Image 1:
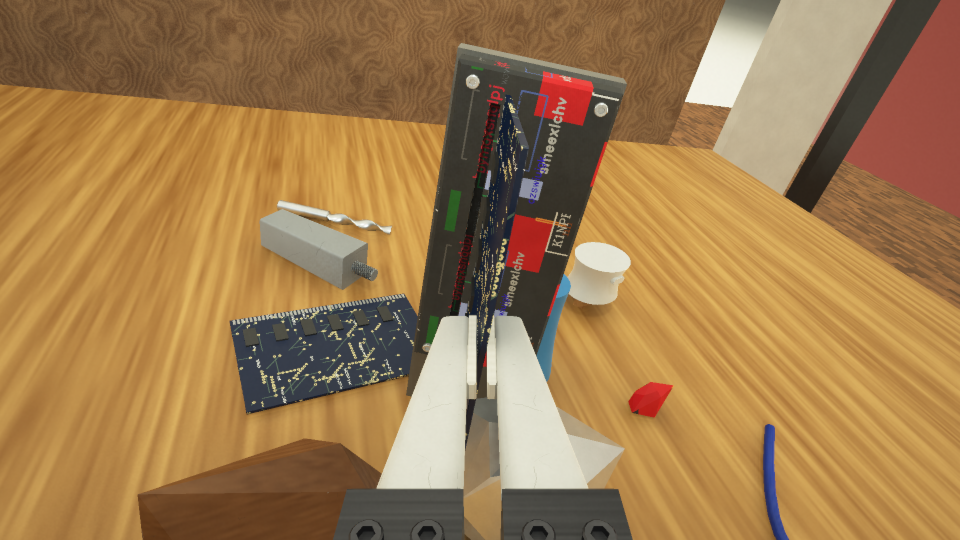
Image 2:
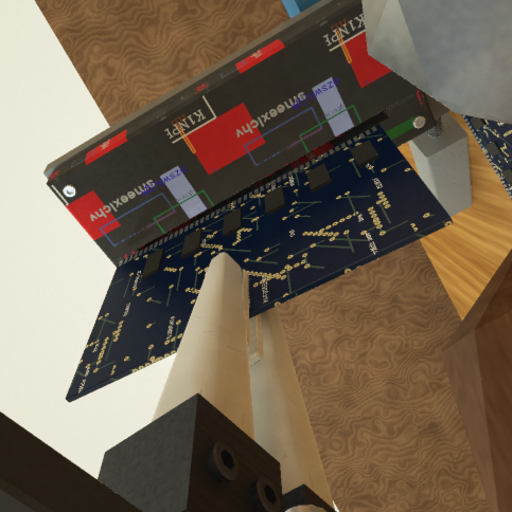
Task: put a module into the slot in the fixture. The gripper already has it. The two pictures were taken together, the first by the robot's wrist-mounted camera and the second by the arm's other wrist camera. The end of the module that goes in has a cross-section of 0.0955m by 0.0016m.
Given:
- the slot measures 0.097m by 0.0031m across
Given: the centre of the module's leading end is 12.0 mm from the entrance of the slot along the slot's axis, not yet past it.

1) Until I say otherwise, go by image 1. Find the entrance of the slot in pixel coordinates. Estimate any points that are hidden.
(469, 237)

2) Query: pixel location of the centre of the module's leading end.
(481, 240)

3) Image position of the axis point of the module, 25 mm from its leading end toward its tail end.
(481, 275)

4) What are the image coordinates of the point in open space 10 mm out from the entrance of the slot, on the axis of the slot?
(465, 250)

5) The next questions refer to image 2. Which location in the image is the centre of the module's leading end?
(241, 199)

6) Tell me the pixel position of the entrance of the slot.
(259, 185)

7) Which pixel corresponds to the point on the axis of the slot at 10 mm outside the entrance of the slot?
(264, 197)

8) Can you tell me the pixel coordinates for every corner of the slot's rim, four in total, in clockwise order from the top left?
(139, 248), (383, 111), (386, 118), (144, 254)

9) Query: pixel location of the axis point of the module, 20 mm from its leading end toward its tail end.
(241, 228)

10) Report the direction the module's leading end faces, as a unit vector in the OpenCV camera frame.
[0.00, -0.46, 0.89]

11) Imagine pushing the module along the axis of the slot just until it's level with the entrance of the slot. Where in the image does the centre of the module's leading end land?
(237, 183)

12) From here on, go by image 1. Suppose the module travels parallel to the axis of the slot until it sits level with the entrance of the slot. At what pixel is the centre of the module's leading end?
(484, 224)

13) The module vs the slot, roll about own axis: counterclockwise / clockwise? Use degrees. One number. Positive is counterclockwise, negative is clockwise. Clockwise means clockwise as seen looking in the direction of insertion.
1

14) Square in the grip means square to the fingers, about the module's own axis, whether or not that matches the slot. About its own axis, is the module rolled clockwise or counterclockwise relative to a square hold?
clockwise

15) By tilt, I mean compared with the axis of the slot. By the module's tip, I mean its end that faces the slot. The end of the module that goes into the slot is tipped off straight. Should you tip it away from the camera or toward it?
toward

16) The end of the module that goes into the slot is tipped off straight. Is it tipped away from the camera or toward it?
away

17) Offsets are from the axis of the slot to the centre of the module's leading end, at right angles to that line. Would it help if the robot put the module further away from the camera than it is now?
Yes

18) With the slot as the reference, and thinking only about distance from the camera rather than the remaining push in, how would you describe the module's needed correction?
Further from the camera

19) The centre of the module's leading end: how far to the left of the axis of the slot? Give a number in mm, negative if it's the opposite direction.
-5
